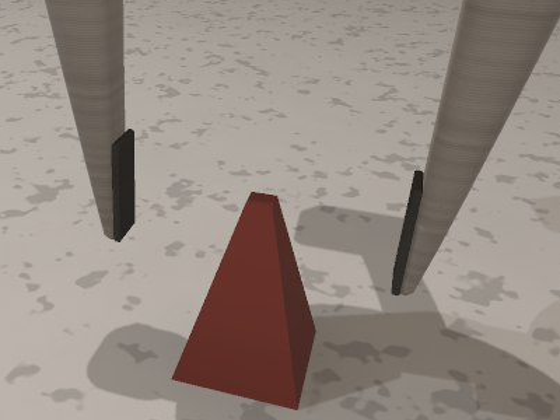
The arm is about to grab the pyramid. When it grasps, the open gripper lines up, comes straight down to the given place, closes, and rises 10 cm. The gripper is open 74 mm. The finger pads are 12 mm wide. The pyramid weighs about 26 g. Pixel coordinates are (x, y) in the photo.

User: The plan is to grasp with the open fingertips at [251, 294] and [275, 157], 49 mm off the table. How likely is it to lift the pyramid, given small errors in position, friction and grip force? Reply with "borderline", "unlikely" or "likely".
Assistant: likely
